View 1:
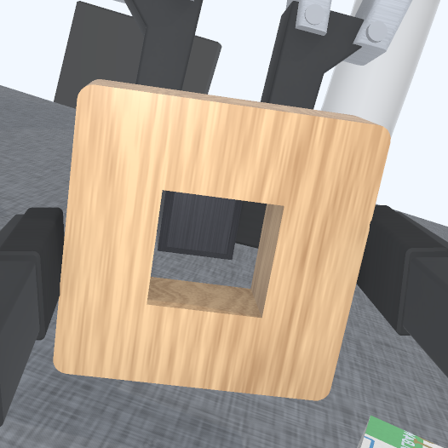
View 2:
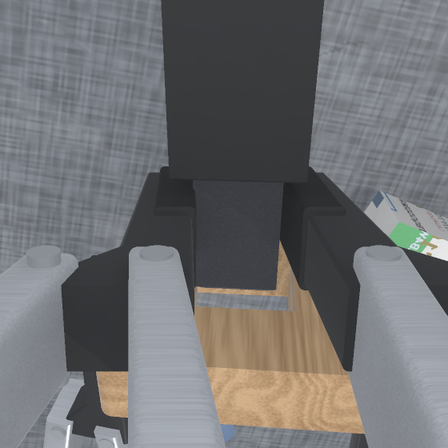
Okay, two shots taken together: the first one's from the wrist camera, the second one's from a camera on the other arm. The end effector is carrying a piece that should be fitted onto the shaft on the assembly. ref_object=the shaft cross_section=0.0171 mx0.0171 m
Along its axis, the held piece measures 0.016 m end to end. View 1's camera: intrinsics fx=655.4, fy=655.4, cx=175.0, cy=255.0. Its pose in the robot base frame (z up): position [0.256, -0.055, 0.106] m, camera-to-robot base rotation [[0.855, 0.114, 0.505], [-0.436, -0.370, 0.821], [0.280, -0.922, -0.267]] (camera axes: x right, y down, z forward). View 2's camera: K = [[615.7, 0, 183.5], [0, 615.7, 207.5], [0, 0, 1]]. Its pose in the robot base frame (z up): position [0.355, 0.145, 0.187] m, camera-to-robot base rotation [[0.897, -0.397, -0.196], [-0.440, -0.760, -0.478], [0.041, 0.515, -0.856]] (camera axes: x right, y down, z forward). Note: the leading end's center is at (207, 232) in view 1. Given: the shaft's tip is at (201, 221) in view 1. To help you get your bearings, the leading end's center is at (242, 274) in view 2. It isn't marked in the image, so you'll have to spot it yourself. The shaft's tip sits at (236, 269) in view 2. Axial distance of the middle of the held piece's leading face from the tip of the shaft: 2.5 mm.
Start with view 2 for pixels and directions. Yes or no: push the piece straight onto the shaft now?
Yes. It's lined up and straight, so guide it straight on.

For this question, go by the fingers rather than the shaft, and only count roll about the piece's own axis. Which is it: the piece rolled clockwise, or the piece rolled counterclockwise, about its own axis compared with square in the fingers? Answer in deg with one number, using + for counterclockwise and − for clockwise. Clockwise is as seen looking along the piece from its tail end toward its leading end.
-7.9

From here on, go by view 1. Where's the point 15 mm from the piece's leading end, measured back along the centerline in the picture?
(213, 254)

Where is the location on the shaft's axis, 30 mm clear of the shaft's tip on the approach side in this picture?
(213, 267)

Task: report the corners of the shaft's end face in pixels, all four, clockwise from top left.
(175, 187), (236, 195), (226, 253), (166, 246)

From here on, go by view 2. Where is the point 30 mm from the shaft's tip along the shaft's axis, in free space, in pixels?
(234, 363)

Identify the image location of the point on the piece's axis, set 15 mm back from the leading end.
(241, 322)

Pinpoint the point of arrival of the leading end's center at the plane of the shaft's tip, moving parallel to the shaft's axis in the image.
(242, 265)

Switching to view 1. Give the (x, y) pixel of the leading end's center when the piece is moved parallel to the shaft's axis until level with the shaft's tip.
(206, 229)
